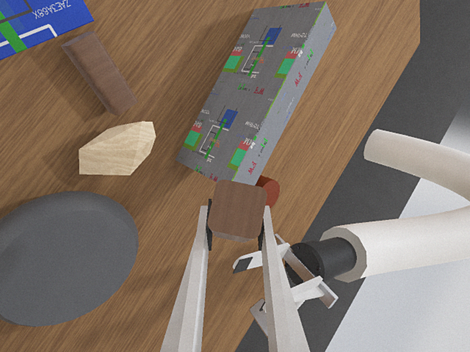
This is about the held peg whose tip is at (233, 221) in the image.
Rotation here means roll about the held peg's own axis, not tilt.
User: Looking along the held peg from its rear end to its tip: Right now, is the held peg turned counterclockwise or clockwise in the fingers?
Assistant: Clockwise
